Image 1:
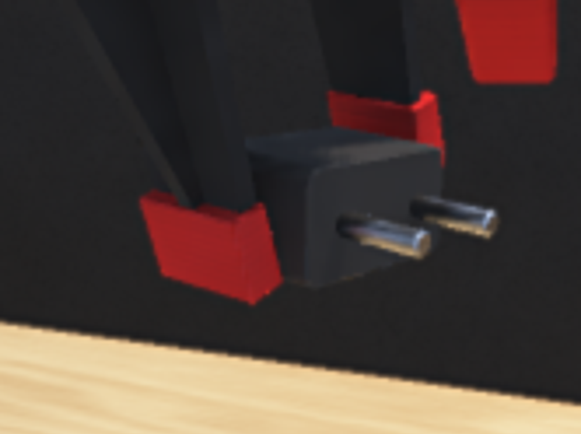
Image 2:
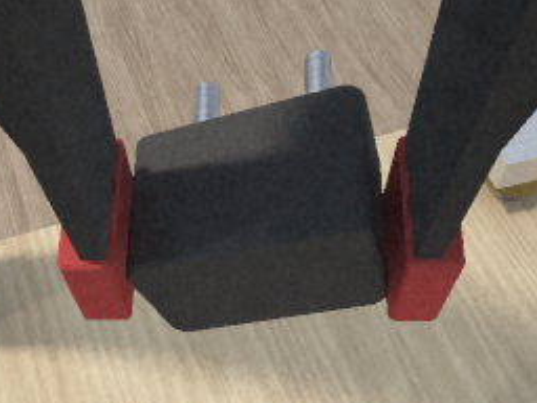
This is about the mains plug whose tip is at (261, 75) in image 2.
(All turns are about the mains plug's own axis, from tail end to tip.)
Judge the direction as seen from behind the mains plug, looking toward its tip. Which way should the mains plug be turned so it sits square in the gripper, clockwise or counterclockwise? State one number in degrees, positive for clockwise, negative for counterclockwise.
18.2

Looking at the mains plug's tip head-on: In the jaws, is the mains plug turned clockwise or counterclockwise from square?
Clockwise
